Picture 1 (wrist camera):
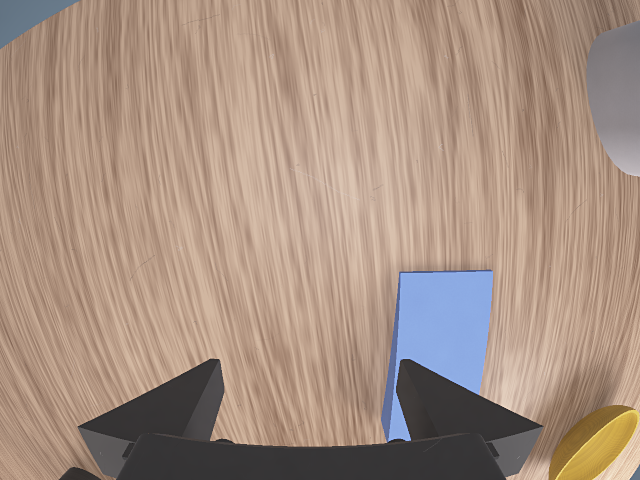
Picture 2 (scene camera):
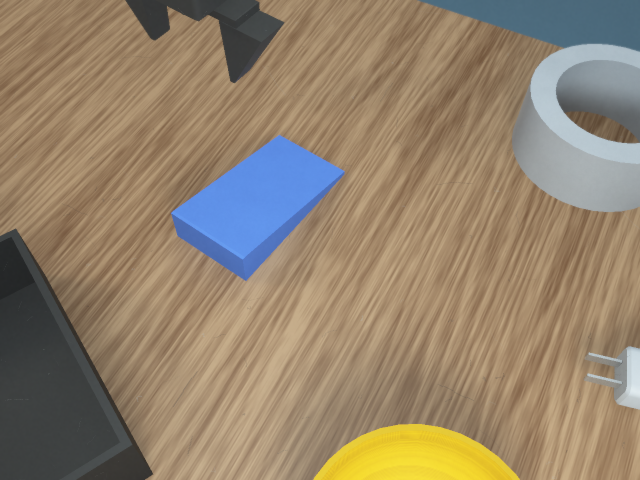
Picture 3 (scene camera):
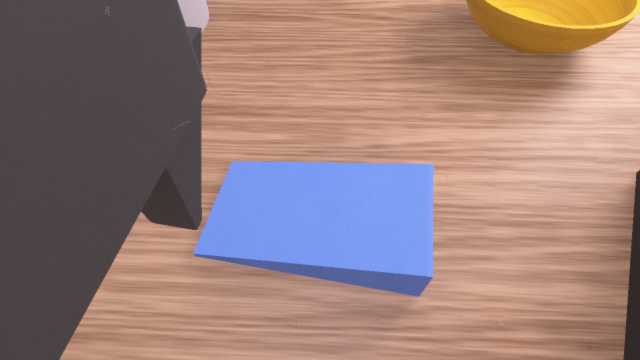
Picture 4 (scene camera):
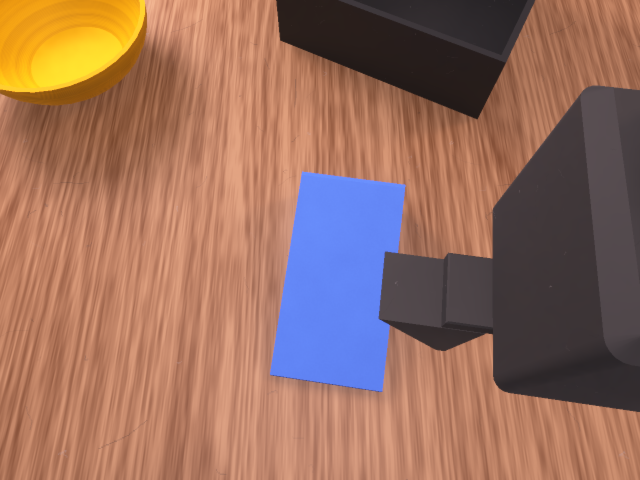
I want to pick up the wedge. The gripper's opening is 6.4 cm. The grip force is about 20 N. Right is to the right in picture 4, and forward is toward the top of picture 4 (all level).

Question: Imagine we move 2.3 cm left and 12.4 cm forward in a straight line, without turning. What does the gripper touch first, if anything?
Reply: Nothing
